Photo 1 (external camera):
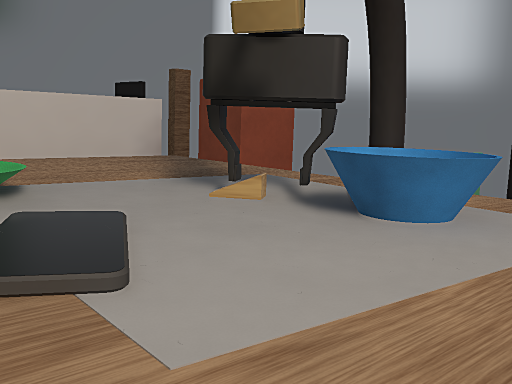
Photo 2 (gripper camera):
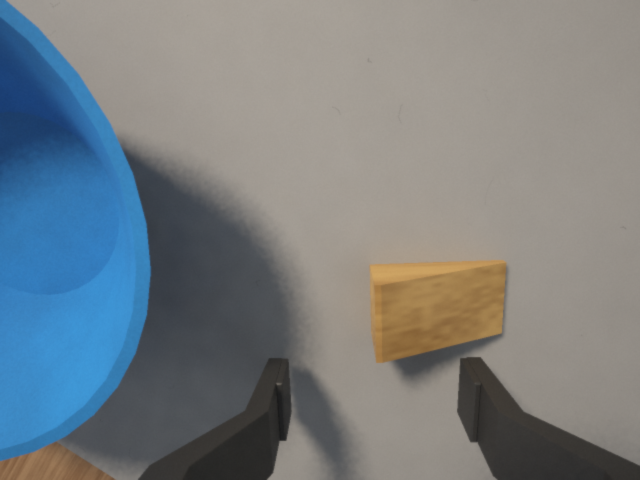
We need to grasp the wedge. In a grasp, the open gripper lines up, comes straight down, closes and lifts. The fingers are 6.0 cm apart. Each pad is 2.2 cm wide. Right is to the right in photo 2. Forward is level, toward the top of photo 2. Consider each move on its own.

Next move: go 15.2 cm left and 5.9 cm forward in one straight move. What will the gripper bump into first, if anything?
The wedge

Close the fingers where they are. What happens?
The fingers miss it, and close on air.

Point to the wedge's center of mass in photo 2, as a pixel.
[422, 306]
